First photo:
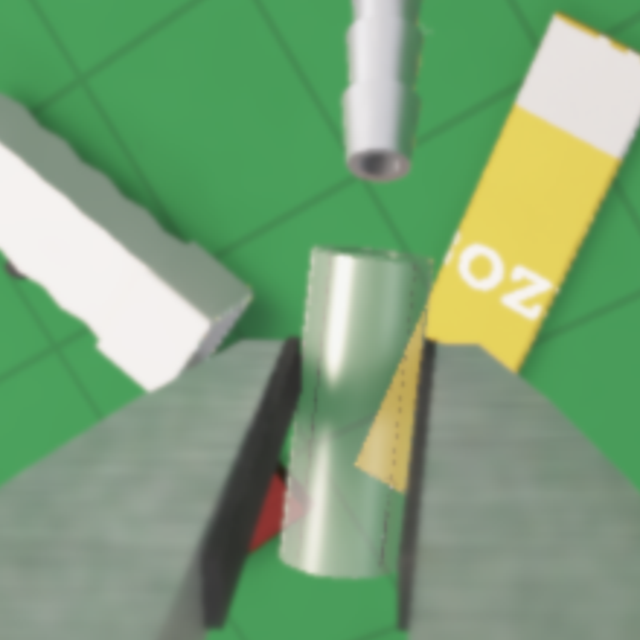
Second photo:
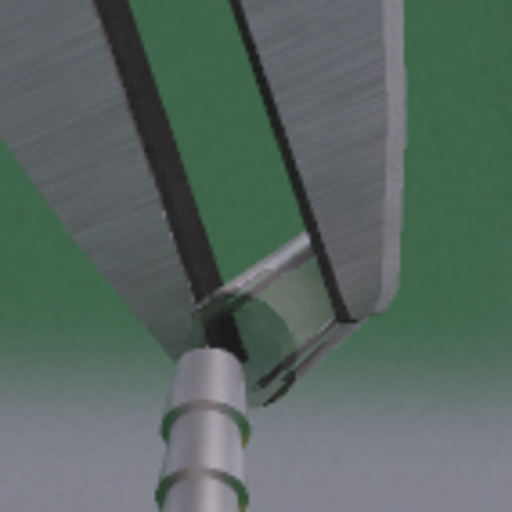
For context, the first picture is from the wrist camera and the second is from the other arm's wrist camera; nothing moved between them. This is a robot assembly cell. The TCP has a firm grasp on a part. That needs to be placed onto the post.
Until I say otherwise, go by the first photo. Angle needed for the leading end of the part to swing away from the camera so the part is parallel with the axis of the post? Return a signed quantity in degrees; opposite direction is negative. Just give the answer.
32
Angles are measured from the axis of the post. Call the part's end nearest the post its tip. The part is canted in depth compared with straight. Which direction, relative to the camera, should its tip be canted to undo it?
Away from the camera
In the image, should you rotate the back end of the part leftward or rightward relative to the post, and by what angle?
Rightward, 3°
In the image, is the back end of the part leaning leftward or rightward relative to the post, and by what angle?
Leftward, 3°
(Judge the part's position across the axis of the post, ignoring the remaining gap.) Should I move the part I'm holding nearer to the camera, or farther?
I should move it nearer.
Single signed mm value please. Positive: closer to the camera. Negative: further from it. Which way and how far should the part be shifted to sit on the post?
4.2
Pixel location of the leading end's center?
(373, 252)
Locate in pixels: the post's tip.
(378, 165)
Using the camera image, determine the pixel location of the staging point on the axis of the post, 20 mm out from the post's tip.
(367, 388)
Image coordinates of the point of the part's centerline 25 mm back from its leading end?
(342, 543)
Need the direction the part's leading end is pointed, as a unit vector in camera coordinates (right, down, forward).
[0.11, -0.99, -0.07]
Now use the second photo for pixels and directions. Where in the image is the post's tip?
(209, 372)
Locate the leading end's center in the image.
(240, 350)
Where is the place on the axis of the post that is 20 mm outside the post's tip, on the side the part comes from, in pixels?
(218, 206)
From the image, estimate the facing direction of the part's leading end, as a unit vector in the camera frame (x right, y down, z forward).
[-0.31, 0.32, -0.90]
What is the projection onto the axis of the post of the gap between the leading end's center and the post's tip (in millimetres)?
6.0 mm
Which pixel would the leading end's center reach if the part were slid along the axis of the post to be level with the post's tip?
(238, 403)
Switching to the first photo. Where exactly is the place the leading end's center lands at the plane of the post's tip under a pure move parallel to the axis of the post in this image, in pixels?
(377, 190)
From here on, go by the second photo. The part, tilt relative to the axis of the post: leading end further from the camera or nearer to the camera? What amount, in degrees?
Nearer, 26°
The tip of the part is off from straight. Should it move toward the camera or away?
away
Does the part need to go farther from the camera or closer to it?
Closer to the camera, by 3.4 mm.
